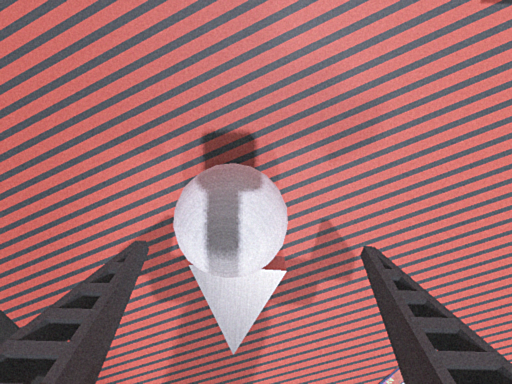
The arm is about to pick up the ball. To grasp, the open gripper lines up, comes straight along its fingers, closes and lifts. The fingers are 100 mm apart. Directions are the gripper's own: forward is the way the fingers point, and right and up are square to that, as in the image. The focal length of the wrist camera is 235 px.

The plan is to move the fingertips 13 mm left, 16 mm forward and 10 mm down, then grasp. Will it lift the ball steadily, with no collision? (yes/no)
yes
